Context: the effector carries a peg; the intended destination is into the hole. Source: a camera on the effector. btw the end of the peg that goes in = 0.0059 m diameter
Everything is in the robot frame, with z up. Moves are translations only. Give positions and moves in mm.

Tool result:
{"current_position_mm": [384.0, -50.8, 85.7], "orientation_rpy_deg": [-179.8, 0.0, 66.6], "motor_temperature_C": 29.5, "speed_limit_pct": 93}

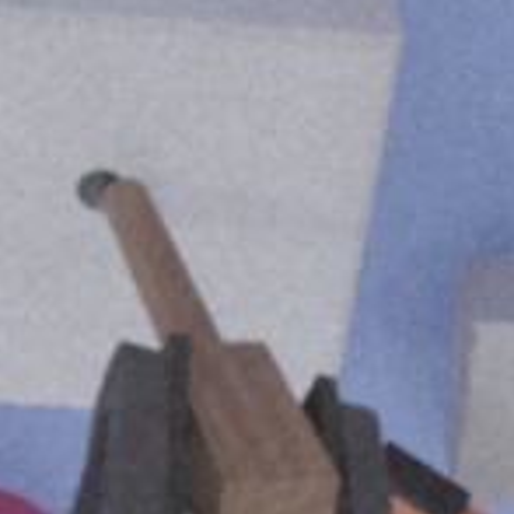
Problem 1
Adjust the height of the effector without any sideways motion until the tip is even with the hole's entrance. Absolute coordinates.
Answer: [384.0, -50.8, 83.8]
